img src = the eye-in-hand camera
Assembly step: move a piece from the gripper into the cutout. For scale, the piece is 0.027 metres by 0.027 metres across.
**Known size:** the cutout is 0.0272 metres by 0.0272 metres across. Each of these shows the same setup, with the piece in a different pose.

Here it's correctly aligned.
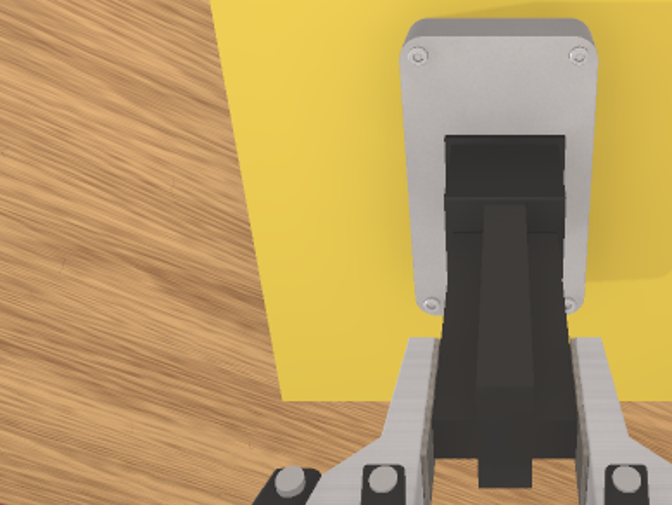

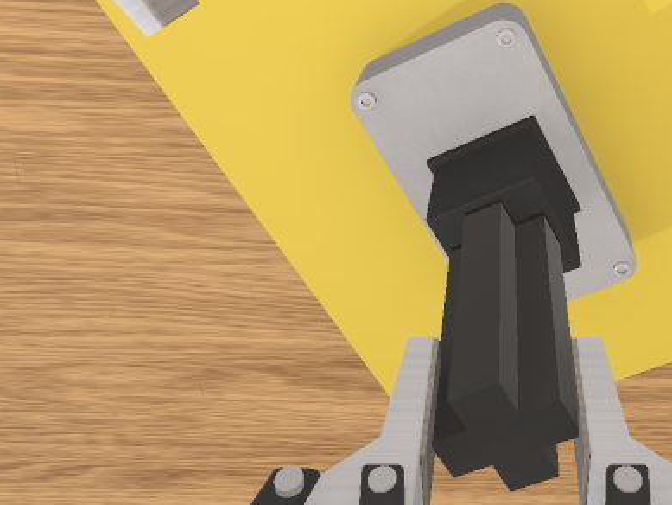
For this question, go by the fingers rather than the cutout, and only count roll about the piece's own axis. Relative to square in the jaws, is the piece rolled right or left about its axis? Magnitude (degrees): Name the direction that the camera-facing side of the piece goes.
left, 25 deg

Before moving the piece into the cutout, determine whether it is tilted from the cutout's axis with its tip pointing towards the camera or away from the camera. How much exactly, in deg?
0 deg

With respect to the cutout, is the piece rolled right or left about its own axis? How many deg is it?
0 deg

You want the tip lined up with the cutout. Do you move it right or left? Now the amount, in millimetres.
0.0 mm
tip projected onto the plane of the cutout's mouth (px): [504, 244]

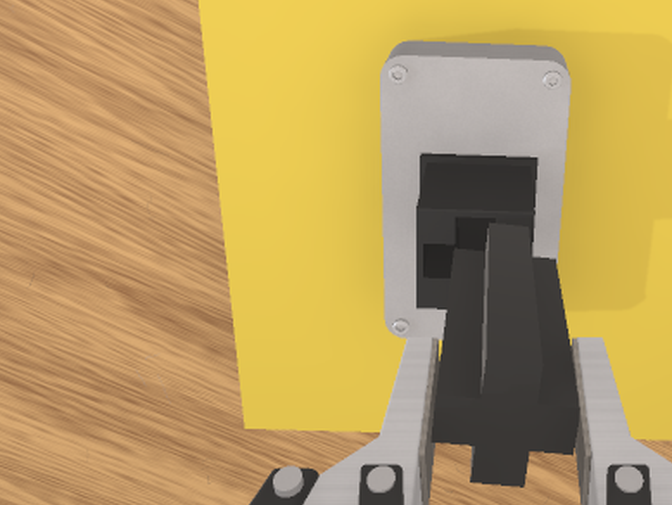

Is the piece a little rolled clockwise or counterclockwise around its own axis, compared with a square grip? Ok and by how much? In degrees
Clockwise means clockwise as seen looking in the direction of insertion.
clockwise, 7 deg

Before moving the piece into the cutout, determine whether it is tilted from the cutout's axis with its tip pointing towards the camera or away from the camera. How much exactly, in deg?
away, 5 deg

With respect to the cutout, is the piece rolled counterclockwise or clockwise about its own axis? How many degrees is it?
clockwise, 5 deg

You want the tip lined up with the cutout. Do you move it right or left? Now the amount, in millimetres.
left, 7.7 mm
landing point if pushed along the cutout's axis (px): [502, 266]

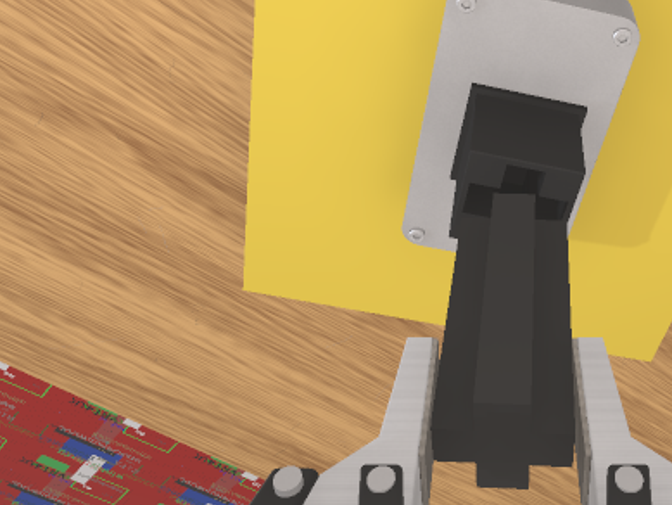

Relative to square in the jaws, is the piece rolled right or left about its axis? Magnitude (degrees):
0 deg

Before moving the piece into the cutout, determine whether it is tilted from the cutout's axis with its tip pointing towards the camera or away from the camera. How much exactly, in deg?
0 deg

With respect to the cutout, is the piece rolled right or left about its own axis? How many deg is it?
left, 13 deg

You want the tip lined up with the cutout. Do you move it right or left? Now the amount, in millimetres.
0.0 mm
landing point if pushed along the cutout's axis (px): [514, 207]

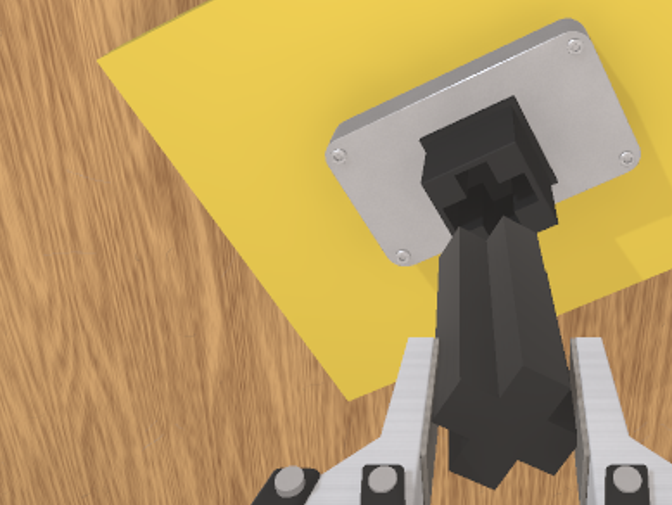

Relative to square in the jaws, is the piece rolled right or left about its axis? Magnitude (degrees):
right, 31 deg

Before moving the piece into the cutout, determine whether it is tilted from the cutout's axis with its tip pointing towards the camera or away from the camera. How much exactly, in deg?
away, 4 deg

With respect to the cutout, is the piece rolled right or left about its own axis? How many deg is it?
left, 33 deg

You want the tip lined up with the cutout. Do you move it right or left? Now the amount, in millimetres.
left, 0.3 mm
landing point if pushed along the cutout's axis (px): [491, 210]
